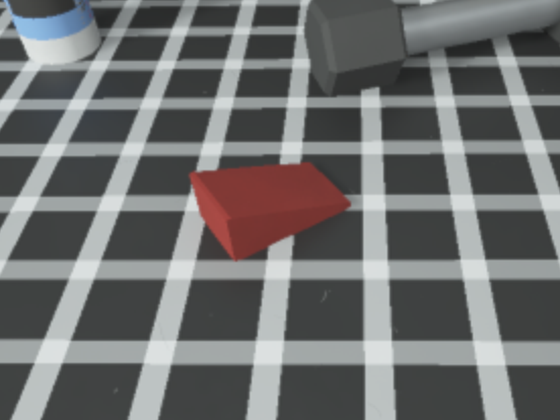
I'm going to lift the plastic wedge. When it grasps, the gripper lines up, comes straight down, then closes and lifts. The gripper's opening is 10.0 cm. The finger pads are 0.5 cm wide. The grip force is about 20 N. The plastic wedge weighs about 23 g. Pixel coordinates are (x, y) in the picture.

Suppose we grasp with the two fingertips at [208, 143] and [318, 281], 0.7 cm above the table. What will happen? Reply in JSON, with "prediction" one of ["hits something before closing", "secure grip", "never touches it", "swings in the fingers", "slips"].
{"prediction": "secure grip"}
